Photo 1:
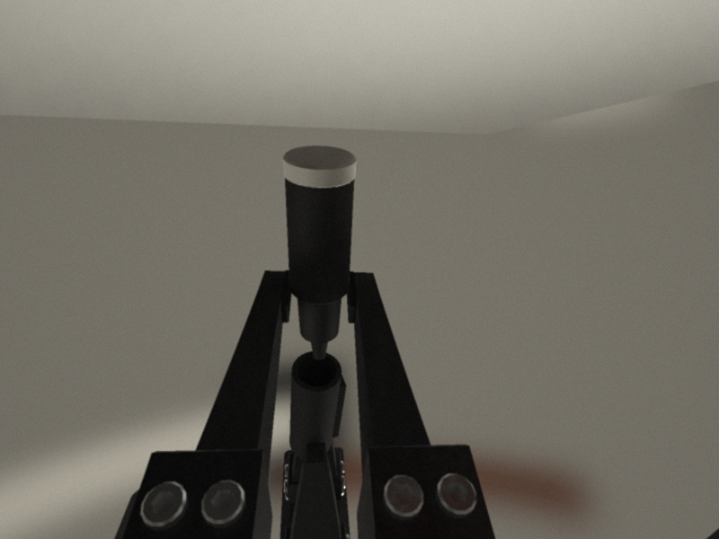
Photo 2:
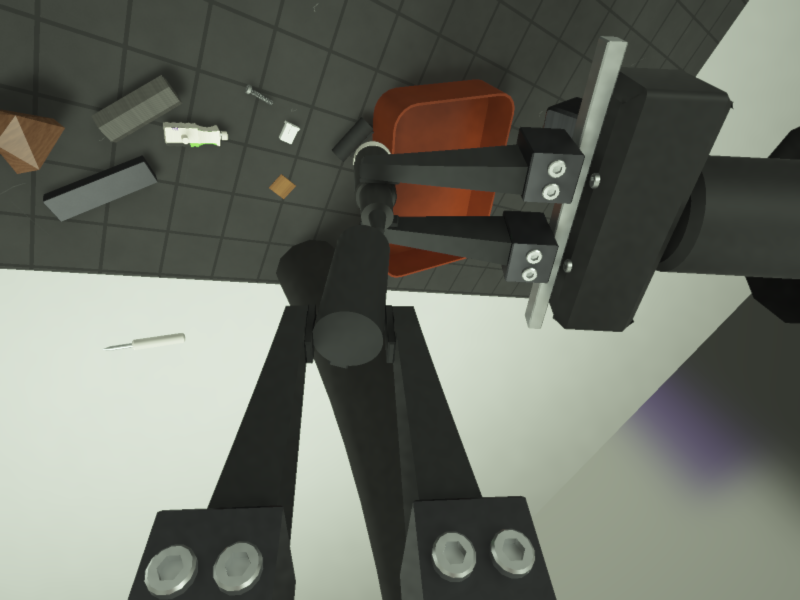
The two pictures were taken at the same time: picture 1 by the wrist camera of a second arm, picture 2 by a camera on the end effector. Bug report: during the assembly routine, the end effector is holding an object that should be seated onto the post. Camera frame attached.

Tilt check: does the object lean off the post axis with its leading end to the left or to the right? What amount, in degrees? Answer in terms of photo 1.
3° right
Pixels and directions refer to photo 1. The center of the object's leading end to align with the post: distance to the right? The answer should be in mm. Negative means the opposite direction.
+0.8
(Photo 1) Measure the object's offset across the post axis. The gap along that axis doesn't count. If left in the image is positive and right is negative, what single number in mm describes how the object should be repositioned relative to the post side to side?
-0.8 mm
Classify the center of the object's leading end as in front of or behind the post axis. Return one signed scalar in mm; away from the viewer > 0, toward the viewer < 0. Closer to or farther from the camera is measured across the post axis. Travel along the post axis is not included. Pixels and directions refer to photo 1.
+5.3
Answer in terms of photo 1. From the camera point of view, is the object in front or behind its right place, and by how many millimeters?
Behind, 5.3 mm
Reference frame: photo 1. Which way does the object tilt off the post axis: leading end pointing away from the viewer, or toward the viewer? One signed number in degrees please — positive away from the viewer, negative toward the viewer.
-6
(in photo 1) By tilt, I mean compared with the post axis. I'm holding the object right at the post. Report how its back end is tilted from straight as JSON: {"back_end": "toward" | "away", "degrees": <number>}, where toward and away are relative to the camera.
{"back_end": "away", "degrees": 6}
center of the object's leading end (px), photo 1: (316, 369)
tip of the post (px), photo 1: (319, 355)
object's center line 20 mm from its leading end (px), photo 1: (313, 404)
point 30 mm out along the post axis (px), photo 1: (319, 418)
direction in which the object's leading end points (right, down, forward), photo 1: [0.12, -0.79, -0.61]
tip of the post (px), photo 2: (378, 232)
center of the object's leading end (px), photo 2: (363, 248)
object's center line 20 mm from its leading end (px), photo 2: (357, 283)
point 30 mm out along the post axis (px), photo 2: (383, 285)
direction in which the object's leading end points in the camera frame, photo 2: [0.02, -0.58, 0.81]
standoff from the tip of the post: 11.6 mm
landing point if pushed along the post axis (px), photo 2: (362, 229)
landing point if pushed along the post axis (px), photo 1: (316, 343)
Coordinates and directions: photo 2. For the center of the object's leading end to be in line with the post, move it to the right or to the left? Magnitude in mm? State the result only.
5.3 mm right
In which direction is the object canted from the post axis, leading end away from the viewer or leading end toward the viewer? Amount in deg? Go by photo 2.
4° away
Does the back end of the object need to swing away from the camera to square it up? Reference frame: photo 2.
Yes
